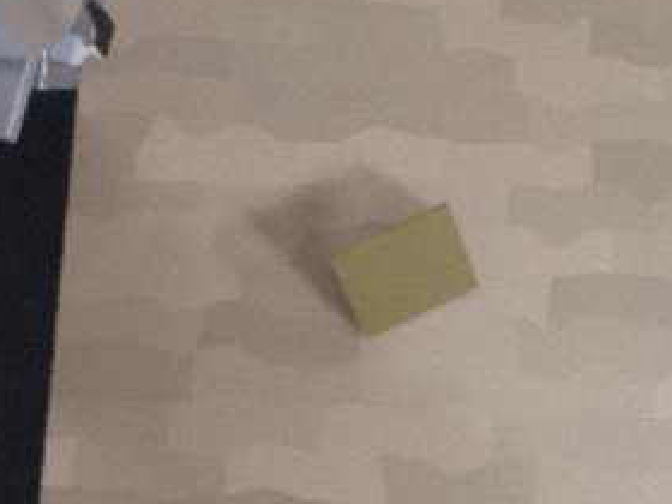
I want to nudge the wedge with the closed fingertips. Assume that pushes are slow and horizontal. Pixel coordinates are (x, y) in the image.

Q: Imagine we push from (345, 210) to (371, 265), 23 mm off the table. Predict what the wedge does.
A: It slides, and turns counterclockwise by about 35° (seen from above).

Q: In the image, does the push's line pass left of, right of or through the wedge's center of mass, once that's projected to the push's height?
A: Left of it

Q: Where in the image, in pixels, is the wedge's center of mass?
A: (401, 263)

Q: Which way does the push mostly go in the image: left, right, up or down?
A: down
